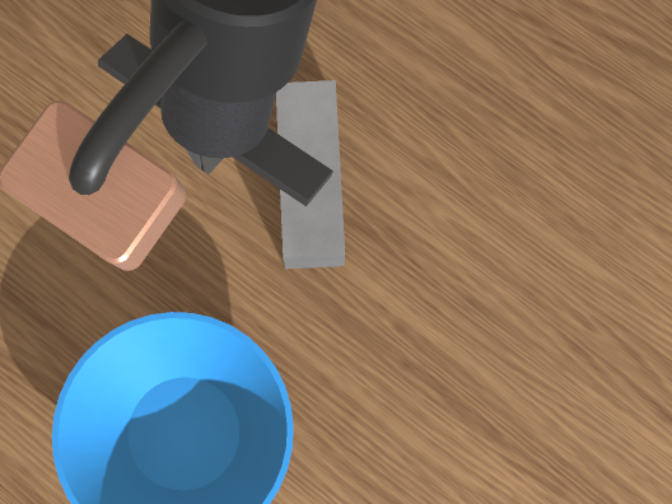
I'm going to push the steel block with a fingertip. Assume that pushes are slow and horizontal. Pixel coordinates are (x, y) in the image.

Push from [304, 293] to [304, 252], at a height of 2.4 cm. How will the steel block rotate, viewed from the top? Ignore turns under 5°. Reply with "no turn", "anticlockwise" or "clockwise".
no turn
